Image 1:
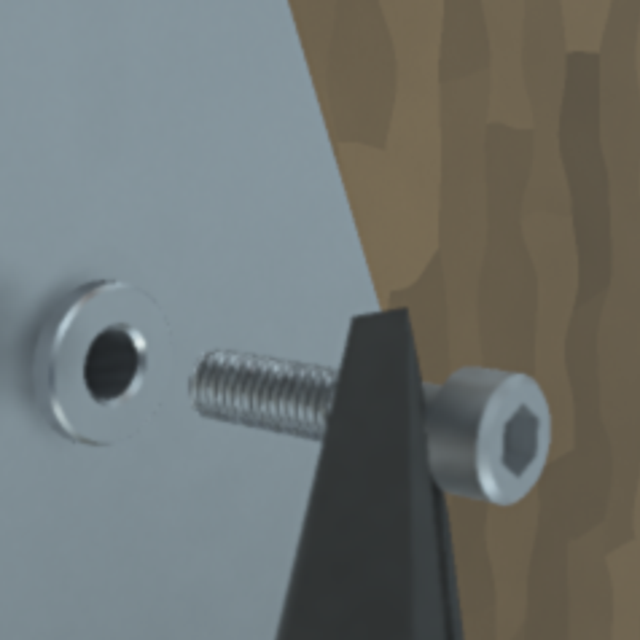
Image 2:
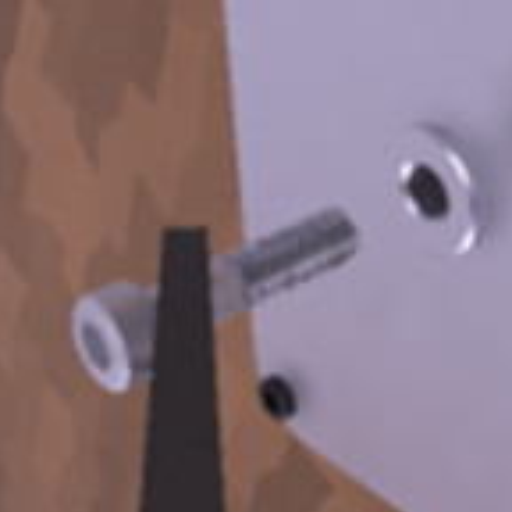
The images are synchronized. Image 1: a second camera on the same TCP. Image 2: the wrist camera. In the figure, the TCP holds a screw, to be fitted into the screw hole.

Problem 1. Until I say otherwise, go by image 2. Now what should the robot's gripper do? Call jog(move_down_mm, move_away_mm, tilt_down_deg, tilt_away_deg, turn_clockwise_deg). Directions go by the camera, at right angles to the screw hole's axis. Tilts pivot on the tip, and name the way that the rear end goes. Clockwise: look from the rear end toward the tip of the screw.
jog(0.0, 0.0, 0, 0, 0)

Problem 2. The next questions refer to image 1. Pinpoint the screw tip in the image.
(211,382)

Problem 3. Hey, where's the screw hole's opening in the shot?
(116,365)

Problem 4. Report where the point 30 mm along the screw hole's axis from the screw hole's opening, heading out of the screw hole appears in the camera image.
(386,415)

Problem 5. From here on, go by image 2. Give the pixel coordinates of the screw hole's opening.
(424,194)

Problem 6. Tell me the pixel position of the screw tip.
(342,232)

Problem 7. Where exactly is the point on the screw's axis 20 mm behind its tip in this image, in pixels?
(186,305)

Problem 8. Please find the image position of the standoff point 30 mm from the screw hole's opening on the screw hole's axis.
(199,298)

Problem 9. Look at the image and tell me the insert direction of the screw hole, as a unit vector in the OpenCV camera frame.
[0.81, -0.31, 0.50]

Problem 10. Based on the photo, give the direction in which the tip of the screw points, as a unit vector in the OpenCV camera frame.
[0.81, -0.31, 0.50]

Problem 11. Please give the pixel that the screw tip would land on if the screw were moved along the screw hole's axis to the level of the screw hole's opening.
(424,194)

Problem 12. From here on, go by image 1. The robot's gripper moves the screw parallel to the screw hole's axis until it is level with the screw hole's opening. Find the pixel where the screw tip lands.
(116,365)
